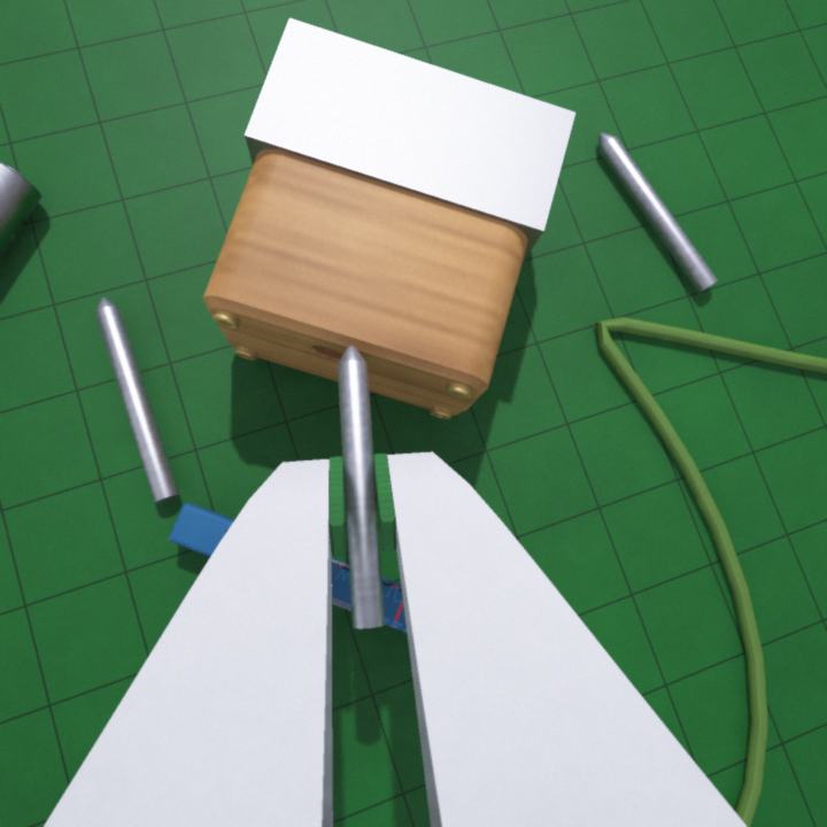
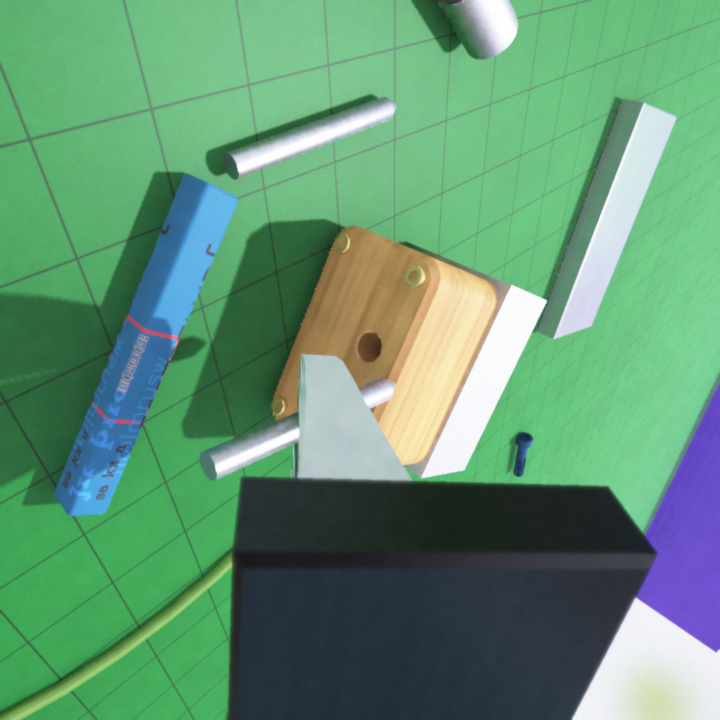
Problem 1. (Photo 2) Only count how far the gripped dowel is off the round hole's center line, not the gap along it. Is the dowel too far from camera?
No

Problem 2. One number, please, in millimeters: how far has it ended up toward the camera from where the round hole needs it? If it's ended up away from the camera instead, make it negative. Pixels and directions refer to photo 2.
+9 mm

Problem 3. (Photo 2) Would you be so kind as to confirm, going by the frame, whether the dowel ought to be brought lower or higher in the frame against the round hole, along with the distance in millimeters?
Higher, 8 mm

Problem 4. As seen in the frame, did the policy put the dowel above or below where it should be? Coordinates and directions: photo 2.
Below

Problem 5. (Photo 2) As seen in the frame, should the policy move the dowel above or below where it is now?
Above

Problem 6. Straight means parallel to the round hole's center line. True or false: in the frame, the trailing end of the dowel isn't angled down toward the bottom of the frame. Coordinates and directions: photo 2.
False

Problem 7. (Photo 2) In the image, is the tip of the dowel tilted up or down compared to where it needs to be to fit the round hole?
up

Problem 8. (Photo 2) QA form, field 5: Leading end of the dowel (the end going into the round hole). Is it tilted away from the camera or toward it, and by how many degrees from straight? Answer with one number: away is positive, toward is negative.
-7.1°
